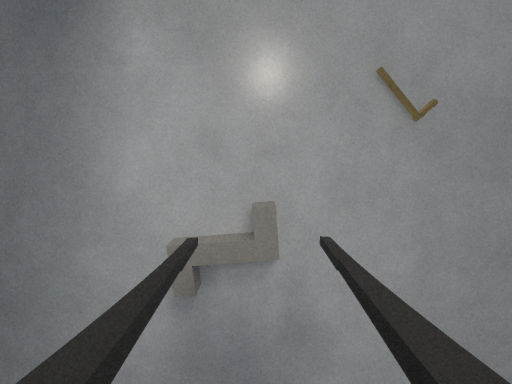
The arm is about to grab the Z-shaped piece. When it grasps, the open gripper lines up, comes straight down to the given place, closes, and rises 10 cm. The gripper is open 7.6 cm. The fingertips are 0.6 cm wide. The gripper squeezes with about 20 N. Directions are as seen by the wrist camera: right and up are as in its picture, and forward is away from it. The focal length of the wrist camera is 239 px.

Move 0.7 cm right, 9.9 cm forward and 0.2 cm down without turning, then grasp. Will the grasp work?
Yes
